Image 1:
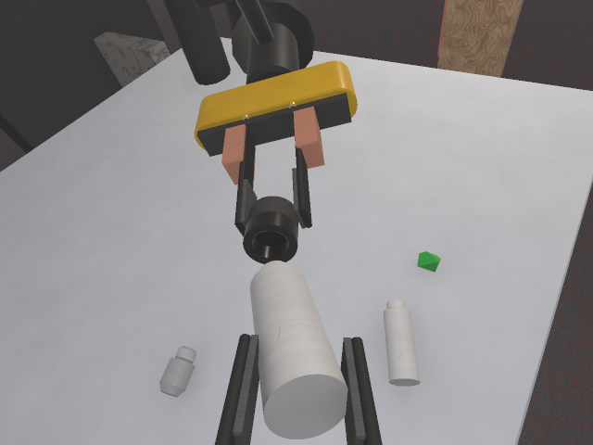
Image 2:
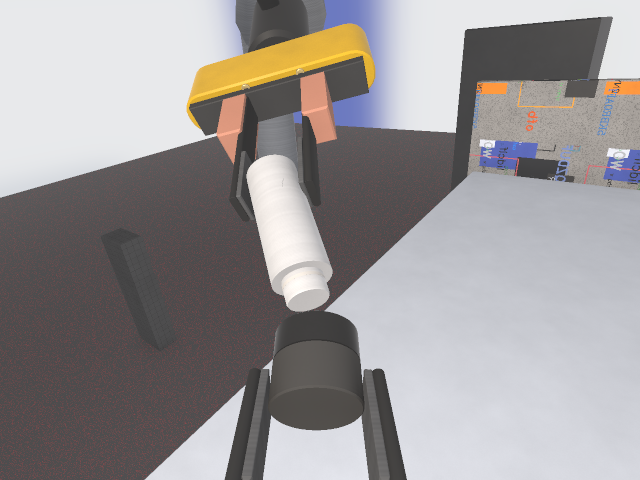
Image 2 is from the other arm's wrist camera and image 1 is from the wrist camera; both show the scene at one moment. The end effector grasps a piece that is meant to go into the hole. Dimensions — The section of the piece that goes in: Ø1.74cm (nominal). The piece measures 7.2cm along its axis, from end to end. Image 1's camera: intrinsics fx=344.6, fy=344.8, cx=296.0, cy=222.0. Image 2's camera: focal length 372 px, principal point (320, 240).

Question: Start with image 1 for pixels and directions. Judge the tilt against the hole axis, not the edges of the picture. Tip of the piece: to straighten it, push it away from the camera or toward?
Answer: Toward
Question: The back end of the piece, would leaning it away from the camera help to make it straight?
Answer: Yes
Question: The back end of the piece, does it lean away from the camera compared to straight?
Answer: No
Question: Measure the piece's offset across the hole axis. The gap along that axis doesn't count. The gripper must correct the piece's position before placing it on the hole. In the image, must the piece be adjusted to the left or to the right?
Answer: To the left
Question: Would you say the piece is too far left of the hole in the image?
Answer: No
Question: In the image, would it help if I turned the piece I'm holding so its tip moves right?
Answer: Yes
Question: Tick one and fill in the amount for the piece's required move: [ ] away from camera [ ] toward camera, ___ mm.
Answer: Toward camera, 2 mm
